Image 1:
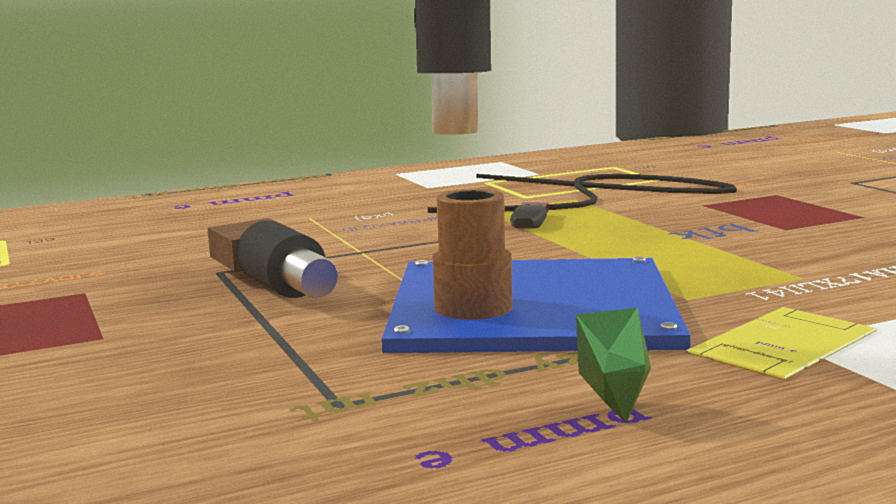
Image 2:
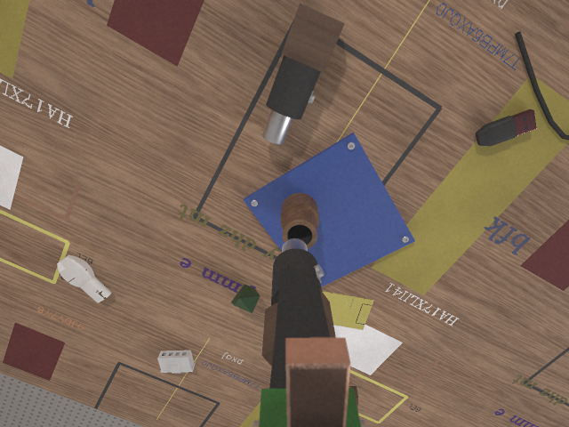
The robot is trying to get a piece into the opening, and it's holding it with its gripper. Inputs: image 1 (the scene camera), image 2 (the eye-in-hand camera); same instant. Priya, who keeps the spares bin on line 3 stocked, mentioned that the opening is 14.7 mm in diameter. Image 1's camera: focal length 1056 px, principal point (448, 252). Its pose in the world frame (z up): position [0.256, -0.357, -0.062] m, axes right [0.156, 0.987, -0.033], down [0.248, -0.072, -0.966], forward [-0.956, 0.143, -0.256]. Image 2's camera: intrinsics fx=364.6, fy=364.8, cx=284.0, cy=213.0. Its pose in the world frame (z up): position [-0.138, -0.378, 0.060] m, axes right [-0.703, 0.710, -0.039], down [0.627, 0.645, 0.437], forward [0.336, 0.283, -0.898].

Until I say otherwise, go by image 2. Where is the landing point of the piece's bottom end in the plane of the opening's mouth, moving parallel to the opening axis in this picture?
(295, 231)
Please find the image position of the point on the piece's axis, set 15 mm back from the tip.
(295, 264)
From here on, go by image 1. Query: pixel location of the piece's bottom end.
(455, 132)
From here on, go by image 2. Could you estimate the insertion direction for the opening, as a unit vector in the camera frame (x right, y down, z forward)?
[0.04, -0.44, 0.90]
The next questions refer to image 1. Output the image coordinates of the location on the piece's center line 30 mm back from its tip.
(453, 32)
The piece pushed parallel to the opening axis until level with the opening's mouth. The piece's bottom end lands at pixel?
(457, 195)
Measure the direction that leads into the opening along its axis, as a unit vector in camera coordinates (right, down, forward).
[0.03, 0.97, 0.26]
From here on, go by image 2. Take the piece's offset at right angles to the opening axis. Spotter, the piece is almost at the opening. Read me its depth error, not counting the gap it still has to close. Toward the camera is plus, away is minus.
+3.0 mm
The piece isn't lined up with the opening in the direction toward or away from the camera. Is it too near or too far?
Too near
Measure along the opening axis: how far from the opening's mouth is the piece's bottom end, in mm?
19.9 mm
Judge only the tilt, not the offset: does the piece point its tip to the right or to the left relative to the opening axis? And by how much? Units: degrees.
Left, 2°
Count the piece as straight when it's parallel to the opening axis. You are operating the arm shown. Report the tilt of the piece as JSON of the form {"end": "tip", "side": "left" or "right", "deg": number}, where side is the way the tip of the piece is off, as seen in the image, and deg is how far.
{"end": "tip", "side": "left", "deg": 2}
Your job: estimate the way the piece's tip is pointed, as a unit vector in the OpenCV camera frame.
[0.00, -0.42, 0.91]
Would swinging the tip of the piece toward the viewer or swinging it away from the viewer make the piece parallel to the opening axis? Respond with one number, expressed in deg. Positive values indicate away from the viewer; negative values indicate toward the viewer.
-1
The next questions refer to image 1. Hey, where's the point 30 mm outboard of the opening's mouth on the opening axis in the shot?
(467, 98)
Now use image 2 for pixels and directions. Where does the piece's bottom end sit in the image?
(294, 249)
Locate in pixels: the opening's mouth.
(299, 236)
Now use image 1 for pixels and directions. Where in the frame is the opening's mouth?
(470, 195)
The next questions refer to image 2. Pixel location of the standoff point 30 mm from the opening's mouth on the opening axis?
(299, 264)
